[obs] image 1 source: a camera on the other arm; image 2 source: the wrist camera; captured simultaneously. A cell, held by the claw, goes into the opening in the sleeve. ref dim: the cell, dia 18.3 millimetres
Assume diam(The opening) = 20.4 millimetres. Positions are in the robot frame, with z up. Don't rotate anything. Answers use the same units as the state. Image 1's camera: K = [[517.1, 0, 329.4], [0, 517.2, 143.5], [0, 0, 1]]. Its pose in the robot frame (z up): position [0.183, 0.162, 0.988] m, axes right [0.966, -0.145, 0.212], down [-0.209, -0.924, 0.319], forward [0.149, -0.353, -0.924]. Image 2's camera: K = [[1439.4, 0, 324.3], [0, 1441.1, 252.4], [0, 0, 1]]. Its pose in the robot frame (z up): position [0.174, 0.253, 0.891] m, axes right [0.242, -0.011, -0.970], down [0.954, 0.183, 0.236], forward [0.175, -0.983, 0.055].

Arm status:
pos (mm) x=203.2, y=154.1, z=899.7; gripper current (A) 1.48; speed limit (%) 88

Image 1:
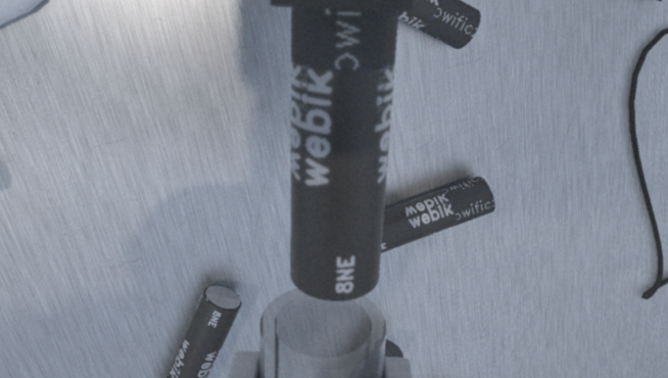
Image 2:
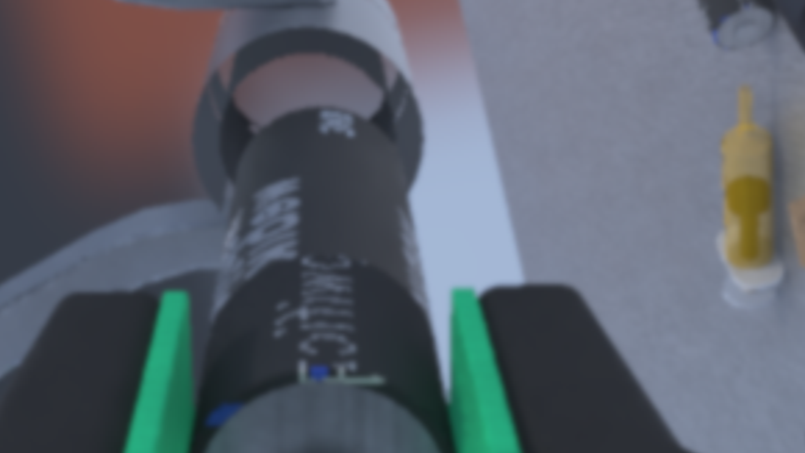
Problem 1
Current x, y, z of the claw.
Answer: x=203.2, y=154.1, z=899.7
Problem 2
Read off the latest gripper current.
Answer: 1.48 A
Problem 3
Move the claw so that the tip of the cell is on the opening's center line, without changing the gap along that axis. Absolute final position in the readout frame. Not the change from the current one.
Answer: x=201.1, y=154.5, z=900.5
